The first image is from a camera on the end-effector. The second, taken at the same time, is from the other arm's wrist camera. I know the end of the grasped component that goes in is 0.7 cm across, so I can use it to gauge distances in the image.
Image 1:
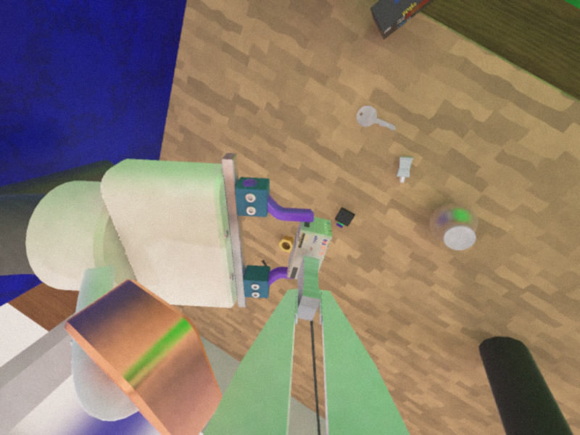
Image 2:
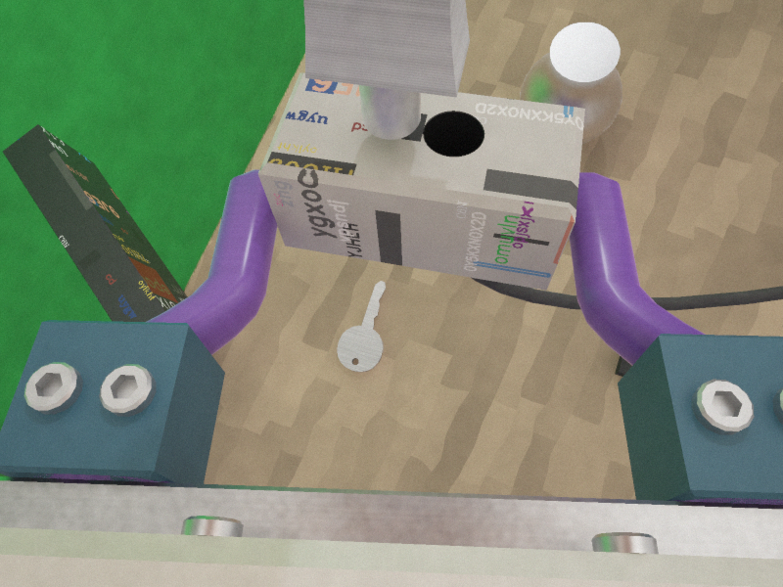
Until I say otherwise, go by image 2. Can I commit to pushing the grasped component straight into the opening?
Not yet. Move the grasped component 7.6 mm right. Then push it straight in.
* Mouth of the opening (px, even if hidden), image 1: x=307, y=263
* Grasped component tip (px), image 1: x=308, y=257
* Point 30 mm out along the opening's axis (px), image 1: x=307, y=304
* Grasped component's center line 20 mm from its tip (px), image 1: x=307, y=283
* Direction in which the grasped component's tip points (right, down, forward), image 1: [0.06, -0.54, 0.84]
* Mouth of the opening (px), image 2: x=453, y=133
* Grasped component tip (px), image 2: x=391, y=118
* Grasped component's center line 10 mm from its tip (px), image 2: x=388, y=49
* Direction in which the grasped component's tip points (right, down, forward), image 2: [0.04, 0.47, 0.88]
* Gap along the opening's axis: 2.8 mm
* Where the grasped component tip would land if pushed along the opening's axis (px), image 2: x=392, y=135
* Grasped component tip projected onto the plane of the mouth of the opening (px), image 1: x=308, y=254
